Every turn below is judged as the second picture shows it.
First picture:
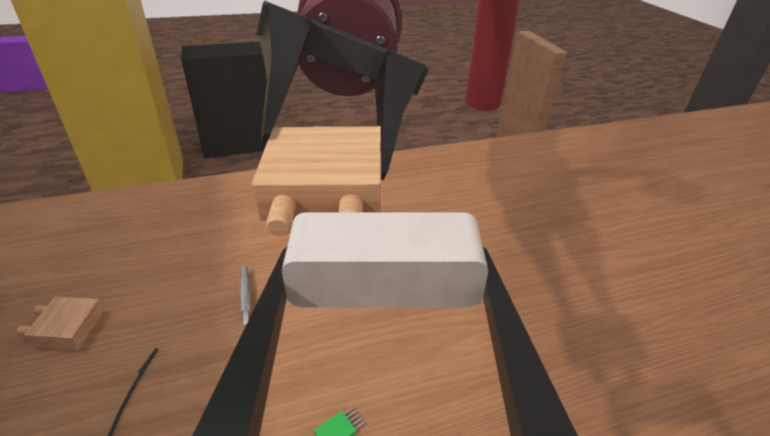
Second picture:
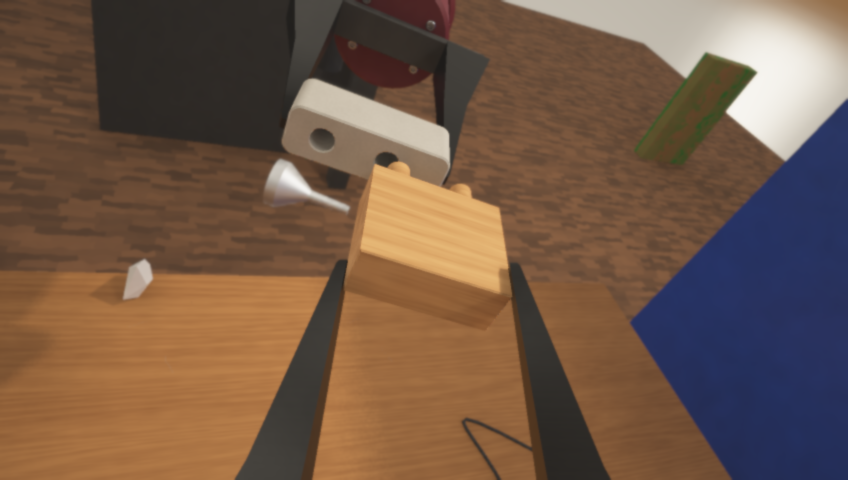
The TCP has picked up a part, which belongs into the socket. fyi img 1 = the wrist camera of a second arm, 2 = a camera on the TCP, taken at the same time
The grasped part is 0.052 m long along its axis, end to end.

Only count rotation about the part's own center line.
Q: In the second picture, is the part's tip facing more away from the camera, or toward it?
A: away
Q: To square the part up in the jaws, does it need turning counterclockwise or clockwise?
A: counterclockwise
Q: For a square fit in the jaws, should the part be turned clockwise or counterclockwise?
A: counterclockwise
